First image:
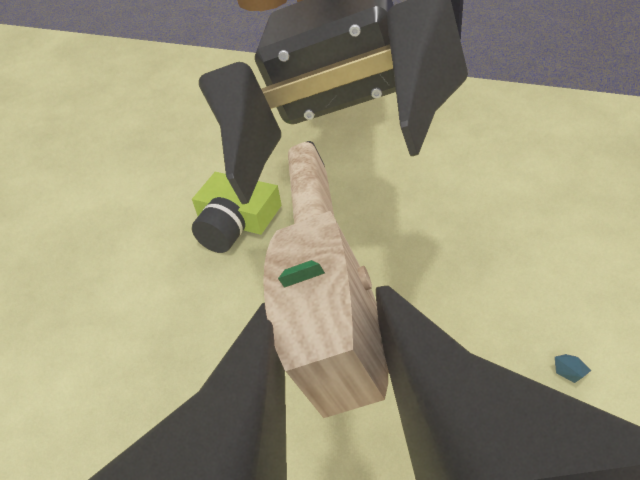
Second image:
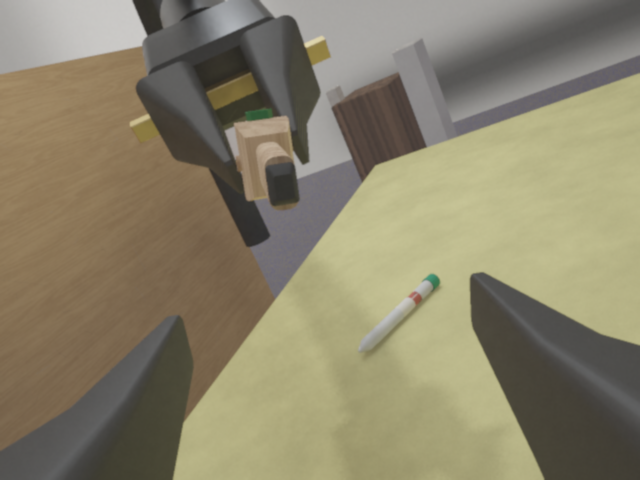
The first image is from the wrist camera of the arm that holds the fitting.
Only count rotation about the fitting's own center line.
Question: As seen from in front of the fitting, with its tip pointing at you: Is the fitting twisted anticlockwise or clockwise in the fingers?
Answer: Clockwise

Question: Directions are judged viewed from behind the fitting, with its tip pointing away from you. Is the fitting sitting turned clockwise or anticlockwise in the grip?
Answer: Anticlockwise

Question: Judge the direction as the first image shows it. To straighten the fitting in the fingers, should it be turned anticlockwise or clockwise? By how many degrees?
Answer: Clockwise, 16°

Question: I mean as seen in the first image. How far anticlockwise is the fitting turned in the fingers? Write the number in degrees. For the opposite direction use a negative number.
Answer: 16
